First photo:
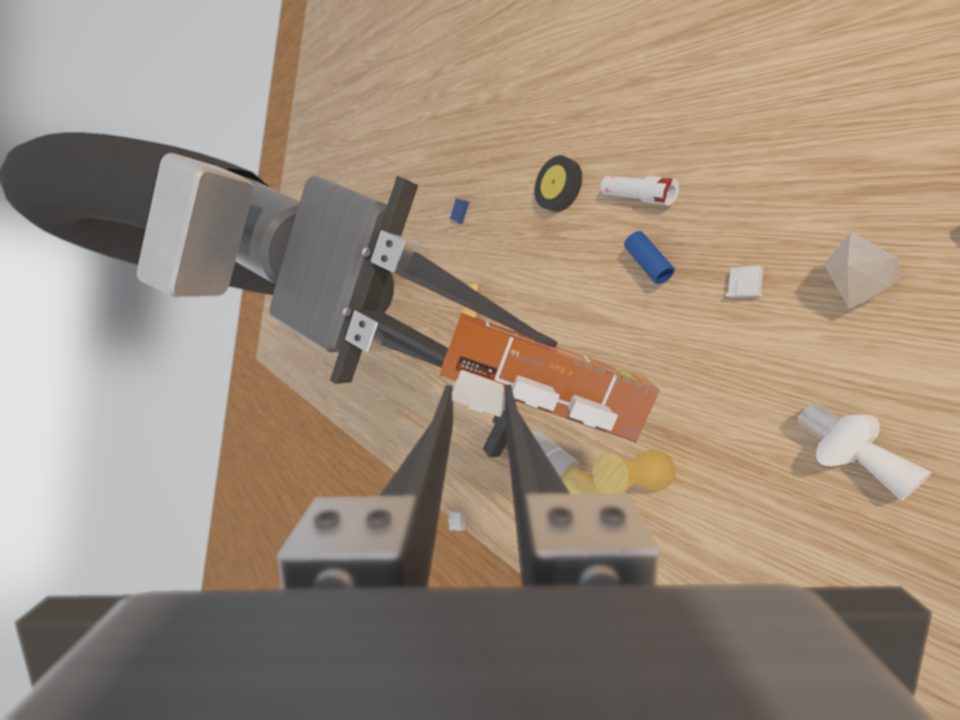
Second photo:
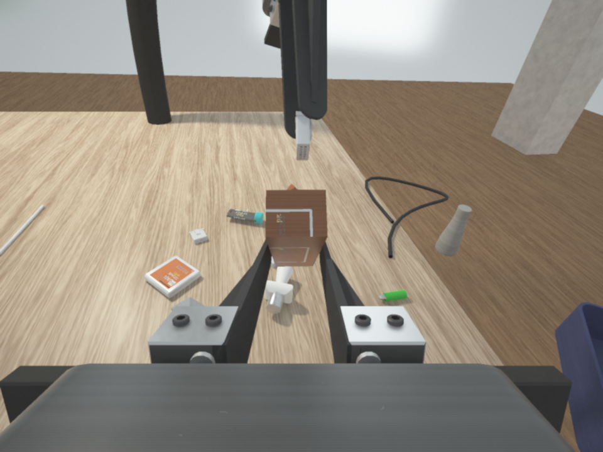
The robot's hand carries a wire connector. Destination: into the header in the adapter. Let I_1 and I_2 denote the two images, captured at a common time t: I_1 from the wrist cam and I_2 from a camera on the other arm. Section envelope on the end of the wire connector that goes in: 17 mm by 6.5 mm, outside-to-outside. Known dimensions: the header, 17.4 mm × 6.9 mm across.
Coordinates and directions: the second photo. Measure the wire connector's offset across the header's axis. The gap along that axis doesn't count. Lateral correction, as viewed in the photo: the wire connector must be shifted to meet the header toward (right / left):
Right
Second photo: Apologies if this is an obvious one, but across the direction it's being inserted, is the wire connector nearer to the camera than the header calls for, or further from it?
further
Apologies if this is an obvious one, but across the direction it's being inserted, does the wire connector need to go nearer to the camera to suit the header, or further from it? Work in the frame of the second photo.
nearer
